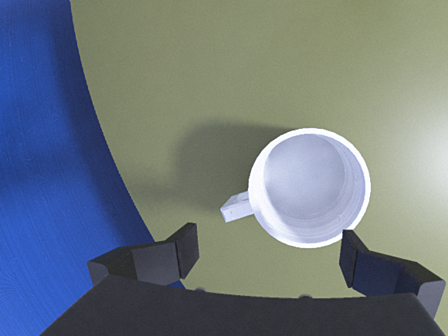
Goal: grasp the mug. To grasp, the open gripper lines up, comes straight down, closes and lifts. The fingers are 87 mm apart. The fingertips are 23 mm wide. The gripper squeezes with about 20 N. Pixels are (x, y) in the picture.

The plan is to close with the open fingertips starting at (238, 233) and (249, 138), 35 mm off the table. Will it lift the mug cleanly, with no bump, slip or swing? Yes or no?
Yes
